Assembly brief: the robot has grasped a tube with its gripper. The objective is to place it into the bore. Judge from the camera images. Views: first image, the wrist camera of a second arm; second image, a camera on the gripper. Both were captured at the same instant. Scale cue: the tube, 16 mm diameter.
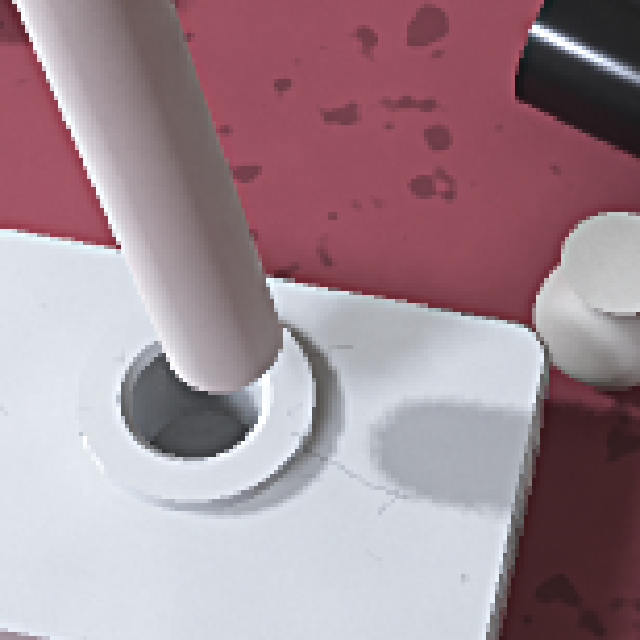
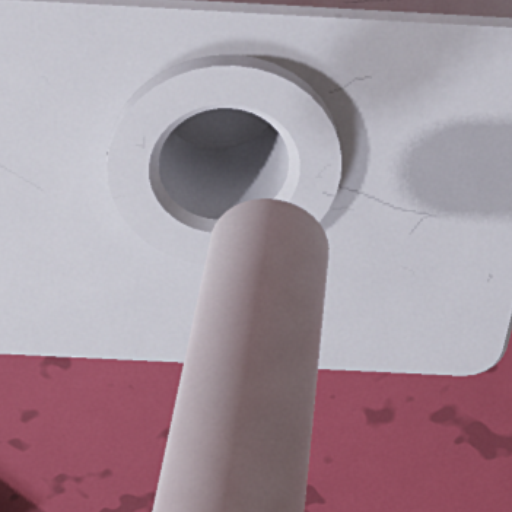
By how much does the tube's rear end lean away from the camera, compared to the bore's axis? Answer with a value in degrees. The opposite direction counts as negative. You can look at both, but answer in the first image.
2
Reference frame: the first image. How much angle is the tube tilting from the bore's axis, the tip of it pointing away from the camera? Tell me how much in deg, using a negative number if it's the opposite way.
-2
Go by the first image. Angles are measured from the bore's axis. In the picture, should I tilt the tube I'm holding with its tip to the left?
Yes
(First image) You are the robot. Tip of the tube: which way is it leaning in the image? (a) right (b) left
a
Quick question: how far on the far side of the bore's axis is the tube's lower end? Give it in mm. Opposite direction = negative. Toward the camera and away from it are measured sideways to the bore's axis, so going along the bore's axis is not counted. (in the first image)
-2.5
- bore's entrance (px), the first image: (195, 395)
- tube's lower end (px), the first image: (224, 341)
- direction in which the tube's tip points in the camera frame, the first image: [0.13, 0.49, 0.86]
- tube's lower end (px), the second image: (269, 248)
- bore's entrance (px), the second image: (224, 170)
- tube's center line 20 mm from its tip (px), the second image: (255, 340)
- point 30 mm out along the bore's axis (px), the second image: (233, 294)
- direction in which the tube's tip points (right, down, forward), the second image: [0.15, -0.58, 0.80]
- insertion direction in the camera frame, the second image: [0.00, -0.58, 0.82]
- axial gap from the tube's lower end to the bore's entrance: 18.2 mm
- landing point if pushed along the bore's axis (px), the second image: (261, 176)
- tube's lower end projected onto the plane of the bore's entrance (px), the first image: (231, 407)
